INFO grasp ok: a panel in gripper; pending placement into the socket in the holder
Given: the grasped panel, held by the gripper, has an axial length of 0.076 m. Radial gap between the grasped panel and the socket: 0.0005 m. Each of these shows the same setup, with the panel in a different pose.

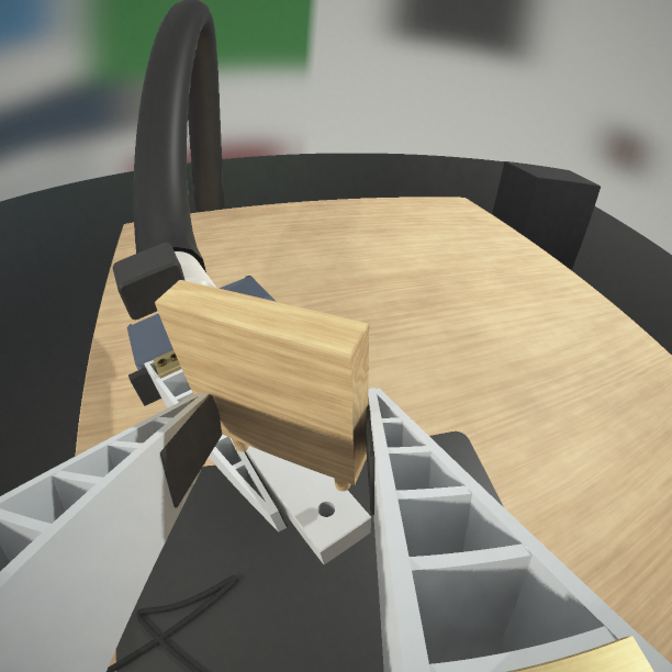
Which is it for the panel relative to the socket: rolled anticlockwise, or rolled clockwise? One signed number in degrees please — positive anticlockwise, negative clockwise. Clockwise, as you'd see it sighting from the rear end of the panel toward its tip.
31

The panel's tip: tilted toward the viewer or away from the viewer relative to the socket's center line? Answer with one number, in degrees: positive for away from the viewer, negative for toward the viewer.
0

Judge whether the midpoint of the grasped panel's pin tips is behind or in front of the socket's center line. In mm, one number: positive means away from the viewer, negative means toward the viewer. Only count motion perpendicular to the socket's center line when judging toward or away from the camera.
-2.6

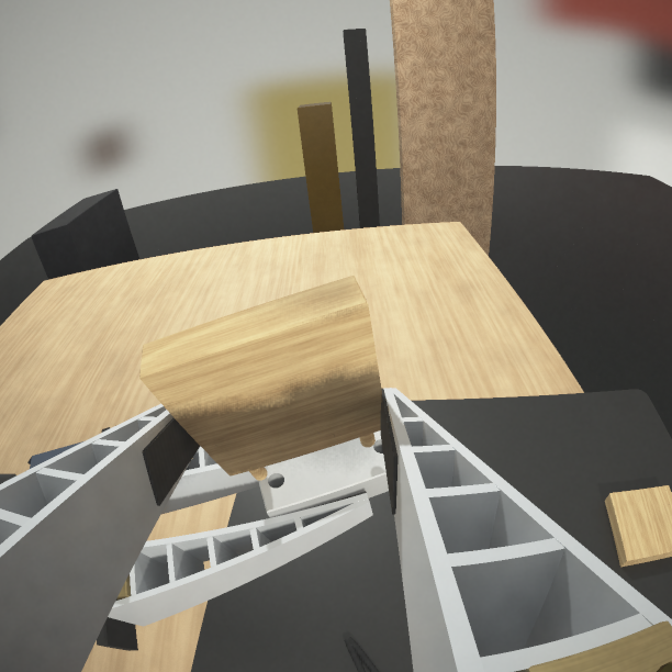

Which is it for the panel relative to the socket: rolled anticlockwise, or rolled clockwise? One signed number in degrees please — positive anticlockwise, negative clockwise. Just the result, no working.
-4

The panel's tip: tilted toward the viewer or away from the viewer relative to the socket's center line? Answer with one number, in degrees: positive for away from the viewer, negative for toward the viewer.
3

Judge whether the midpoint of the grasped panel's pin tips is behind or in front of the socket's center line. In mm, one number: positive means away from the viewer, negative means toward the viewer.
1.8
